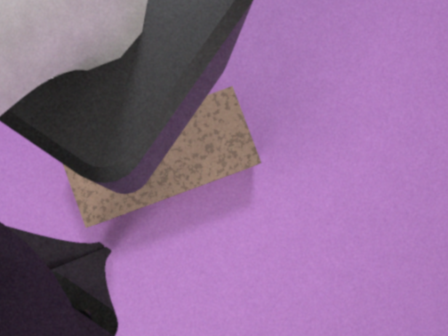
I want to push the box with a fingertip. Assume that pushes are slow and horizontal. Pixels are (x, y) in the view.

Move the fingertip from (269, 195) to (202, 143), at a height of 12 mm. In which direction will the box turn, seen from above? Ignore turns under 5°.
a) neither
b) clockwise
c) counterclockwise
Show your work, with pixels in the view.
In the view, it goes mostly left.
The center of mass is at (161, 158).
The push's line passes above the center of mass.
Pushing left, above the center of mass, turns it counterclockwise.
Answer: c
